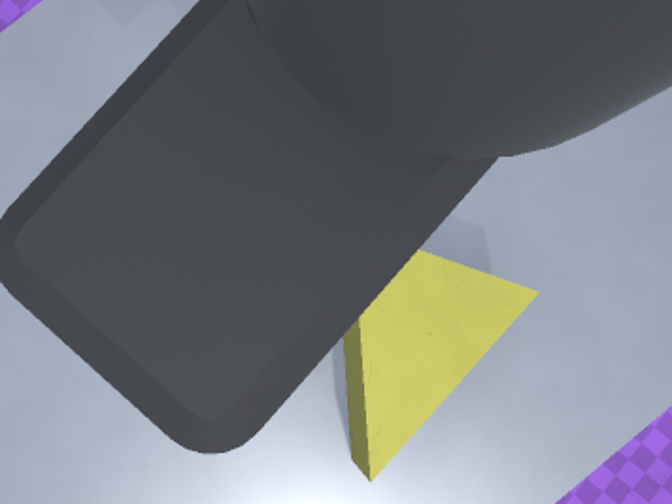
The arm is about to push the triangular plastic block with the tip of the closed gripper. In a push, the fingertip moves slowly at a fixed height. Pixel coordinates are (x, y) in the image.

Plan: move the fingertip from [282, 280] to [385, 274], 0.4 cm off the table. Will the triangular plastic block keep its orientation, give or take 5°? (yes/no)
no
